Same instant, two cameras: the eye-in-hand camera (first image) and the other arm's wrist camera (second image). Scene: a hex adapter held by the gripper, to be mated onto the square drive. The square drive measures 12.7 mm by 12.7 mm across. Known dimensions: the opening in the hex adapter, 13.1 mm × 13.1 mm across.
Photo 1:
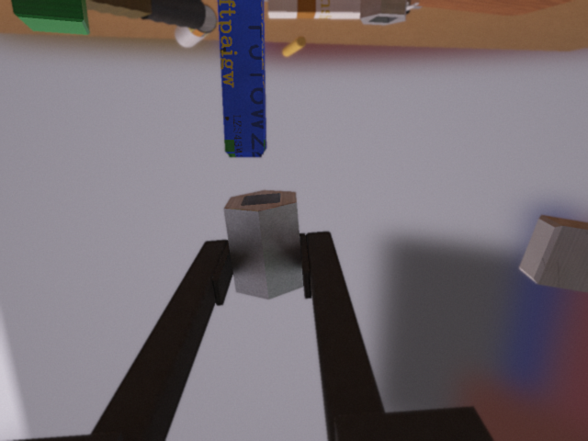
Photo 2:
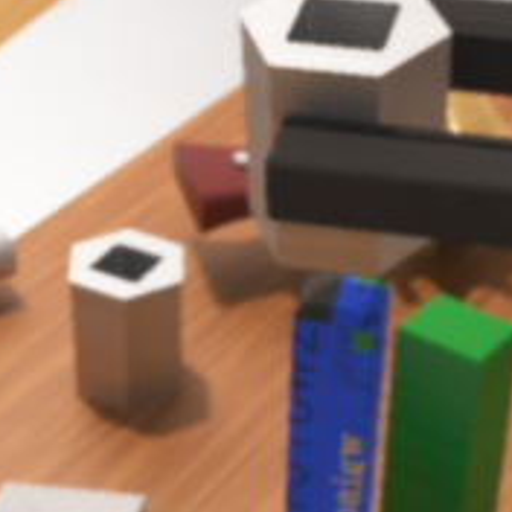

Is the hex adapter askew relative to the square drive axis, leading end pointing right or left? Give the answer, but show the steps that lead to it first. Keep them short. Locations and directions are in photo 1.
Leading end at (261, 199)
30 mm back along its center line: (270, 277)
If it were straight, that would be at (263, 279)
The difference has a component of 7.2 px right
At about 2.74 px/mm, that's 7.2 / 2.74 = 2.6 mm
Its back end leans asin(2.6 / 30) = 5° that way, so its leading end points left
So: Left
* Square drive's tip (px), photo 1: (246, 156)
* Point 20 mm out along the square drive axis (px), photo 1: (248, 213)
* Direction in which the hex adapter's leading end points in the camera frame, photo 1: [-0.08, -0.95, -0.30]
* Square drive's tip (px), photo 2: (342, 291)
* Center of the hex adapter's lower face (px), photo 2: (345, 222)
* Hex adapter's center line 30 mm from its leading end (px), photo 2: (344, 30)
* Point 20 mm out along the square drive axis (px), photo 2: (350, 172)
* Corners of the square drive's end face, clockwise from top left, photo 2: (316, 267), (384, 277), (370, 315), (300, 304)
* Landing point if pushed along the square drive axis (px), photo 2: (340, 308)
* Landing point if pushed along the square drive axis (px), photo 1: (260, 156)
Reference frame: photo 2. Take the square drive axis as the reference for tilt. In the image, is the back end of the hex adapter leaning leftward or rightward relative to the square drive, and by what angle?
Leftward, 3°
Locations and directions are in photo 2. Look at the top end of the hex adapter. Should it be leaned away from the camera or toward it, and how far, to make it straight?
Away from the camera, 4 degrees
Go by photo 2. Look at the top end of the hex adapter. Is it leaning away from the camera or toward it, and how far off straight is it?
Toward the camera, 4 degrees
